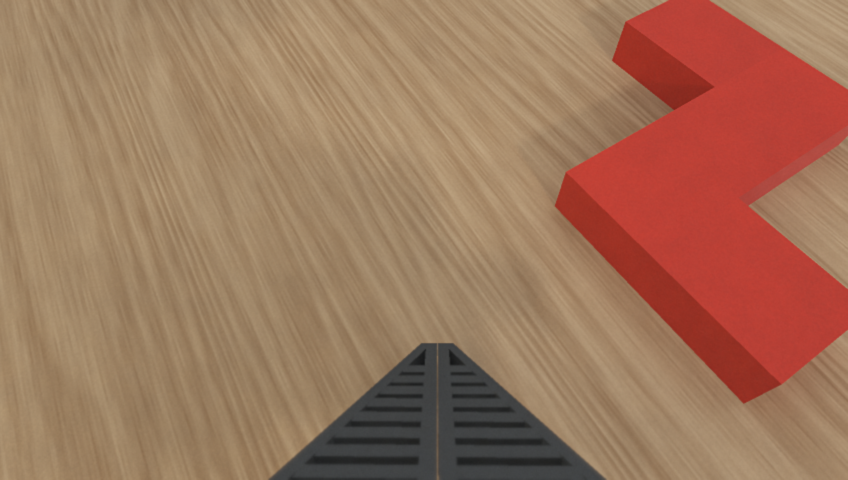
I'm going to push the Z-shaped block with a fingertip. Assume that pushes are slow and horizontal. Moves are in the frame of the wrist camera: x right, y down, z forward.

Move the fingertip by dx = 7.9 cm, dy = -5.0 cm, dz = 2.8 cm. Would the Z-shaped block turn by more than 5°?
No.

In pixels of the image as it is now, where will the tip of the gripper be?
(721, 152)

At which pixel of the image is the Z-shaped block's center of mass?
(712, 157)

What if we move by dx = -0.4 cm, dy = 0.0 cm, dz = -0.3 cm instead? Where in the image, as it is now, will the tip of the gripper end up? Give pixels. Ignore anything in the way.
(420, 357)

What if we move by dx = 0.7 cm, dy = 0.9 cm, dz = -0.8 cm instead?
(471, 406)

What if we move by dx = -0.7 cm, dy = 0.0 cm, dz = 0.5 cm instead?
(404, 349)

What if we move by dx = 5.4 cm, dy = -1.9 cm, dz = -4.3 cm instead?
(828, 289)

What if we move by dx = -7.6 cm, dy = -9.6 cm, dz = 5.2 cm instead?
(195, 19)
